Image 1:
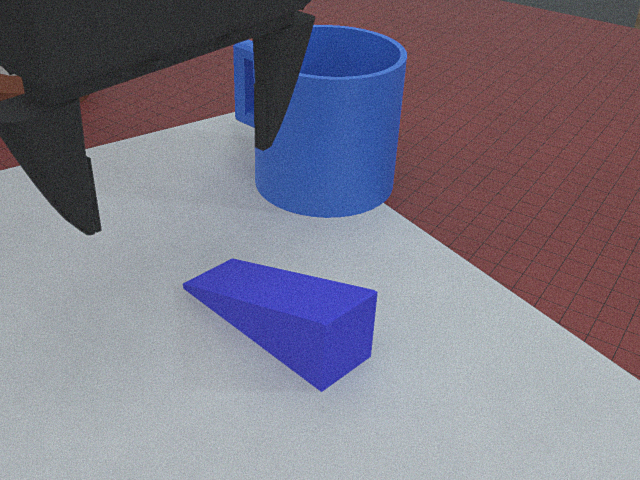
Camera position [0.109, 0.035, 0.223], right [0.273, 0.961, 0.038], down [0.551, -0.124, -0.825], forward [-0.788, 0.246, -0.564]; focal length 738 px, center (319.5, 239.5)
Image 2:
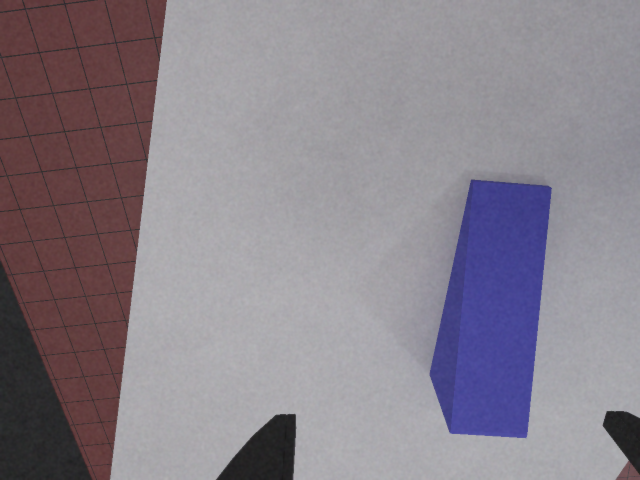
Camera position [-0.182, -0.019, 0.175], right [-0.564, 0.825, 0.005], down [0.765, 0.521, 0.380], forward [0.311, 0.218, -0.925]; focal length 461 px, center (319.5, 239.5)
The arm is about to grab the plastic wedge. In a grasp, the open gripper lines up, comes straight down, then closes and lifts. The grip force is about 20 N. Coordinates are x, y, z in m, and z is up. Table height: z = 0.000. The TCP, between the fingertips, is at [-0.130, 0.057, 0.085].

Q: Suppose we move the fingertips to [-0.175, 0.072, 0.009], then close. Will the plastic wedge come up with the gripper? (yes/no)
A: no

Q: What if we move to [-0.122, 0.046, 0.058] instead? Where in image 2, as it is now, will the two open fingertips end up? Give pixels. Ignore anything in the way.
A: [257, 355] and [510, 353]

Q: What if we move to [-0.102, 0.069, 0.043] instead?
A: [285, 399] and [501, 397]

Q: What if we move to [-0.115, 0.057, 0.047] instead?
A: [276, 366] and [506, 364]

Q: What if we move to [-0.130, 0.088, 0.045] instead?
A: [375, 374] and [599, 372]
